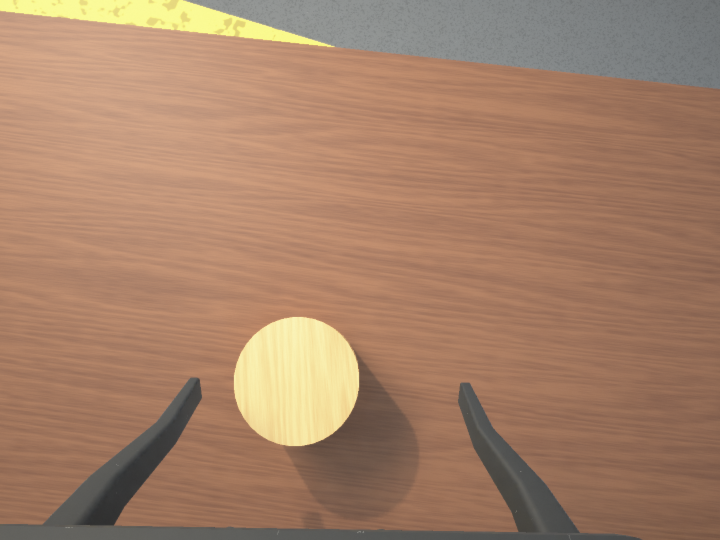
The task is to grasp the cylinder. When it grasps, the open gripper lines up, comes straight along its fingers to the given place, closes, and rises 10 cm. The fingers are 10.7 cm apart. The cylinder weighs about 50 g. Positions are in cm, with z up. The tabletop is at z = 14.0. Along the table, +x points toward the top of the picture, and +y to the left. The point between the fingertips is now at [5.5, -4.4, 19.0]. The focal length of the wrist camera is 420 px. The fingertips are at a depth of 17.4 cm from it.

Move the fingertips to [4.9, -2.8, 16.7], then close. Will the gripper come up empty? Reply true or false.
false

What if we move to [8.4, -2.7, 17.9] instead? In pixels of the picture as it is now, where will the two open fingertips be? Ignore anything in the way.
[177, 321] and [414, 325]

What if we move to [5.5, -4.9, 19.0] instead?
[213, 388] and [471, 393]

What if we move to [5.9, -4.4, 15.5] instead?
[227, 373] and [441, 377]

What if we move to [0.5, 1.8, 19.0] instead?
[34, 522] and [306, 526]

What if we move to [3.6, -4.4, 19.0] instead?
[197, 438] and [460, 443]

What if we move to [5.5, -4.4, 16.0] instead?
[223, 381] and [444, 385]
